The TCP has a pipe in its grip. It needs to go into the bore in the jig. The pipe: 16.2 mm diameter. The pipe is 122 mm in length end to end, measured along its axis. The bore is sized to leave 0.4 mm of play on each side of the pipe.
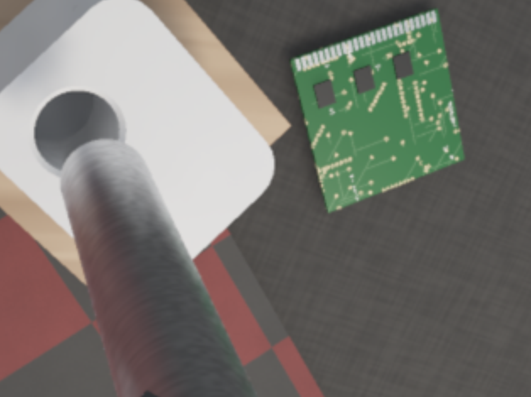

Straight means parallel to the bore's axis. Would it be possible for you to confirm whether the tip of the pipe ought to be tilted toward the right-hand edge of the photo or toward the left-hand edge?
It ought to be tilted toward the left-hand edge.

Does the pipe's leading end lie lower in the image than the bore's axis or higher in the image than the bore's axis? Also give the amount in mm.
3.2 mm lower

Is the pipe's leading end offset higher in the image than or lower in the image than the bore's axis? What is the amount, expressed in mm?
3.2 mm lower

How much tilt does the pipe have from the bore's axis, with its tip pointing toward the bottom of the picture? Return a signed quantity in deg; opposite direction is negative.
-2.4

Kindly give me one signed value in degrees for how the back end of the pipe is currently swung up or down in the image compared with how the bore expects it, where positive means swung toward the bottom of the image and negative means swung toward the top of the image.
+2.4°

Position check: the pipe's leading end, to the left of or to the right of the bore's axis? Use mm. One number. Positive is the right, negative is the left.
0.2
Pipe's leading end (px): (105, 181)
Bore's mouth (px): (78, 133)
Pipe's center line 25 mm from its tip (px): (125, 235)
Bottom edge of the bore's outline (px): (82, 174)
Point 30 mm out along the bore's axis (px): (114, 179)
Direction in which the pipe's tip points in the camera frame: [-0.30, -0.41, 0.86]
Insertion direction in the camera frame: [-0.39, -0.36, 0.85]
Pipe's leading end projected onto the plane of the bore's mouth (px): (80, 149)
